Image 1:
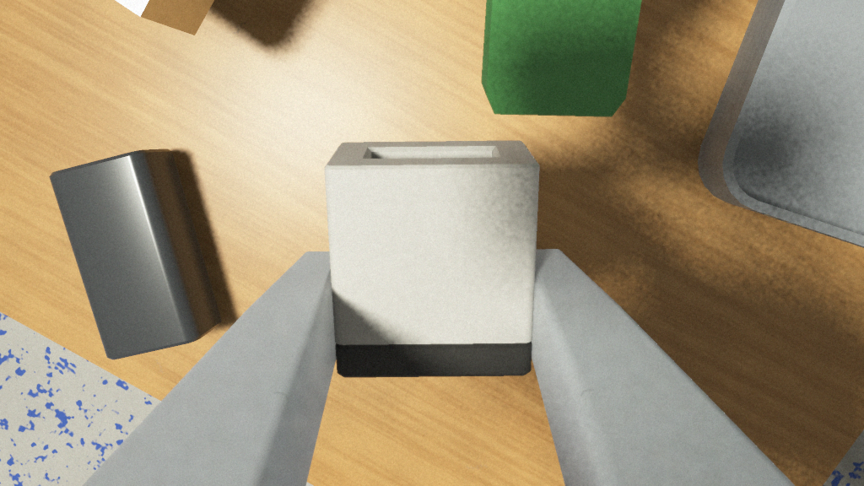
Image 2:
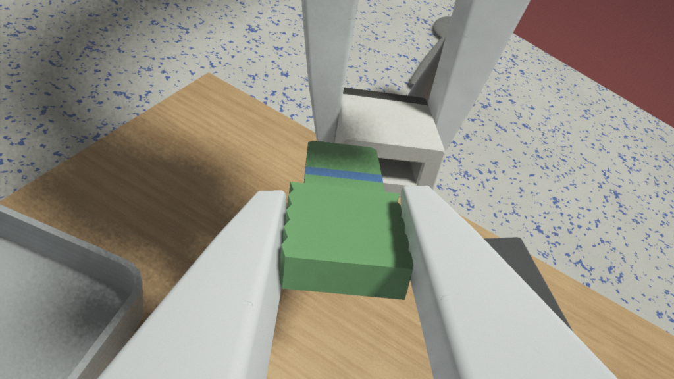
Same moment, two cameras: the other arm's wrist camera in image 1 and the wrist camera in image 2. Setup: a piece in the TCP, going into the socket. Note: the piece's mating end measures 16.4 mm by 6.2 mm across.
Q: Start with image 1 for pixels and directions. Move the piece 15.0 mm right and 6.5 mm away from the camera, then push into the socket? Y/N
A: No. That move goes the wrong way. Swing the piece's rear end 3° left and 8° away from the camera, pivoting on its tip. Move the piece 15.0 mm left and 6.5 mm away from the camera. Then guide it straight in.

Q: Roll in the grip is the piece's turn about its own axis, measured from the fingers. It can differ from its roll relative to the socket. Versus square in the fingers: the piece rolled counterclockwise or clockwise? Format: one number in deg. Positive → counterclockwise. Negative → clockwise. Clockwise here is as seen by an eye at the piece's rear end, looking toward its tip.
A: -9
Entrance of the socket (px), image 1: [431, 152]
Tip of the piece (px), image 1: [549, 109]
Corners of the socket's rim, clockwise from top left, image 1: [371, 147], [492, 146], [496, 156], [367, 157]
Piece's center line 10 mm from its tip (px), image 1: [558, 24]
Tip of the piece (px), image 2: [340, 153]
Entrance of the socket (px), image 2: [388, 170]
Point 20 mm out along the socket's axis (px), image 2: [397, 219]
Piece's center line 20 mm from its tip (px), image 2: [342, 193]
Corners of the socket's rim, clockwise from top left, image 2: [359, 156], [422, 164], [416, 184], [354, 177]
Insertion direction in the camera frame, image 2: [-0.03, -0.60, 0.80]
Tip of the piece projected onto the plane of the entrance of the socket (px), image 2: [339, 139]
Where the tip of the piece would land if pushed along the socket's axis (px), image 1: [546, 163]
